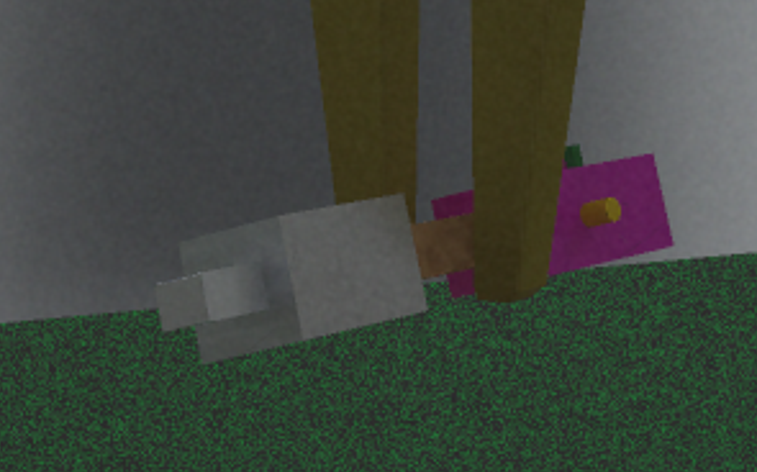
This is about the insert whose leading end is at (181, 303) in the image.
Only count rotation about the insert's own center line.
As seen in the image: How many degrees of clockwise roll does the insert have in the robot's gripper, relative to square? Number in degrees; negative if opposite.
-16

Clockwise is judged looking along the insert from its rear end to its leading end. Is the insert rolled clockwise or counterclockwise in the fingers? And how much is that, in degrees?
clockwise, 16 degrees

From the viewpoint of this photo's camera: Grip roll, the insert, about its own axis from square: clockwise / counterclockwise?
counterclockwise

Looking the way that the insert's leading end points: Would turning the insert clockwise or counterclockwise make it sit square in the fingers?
counterclockwise
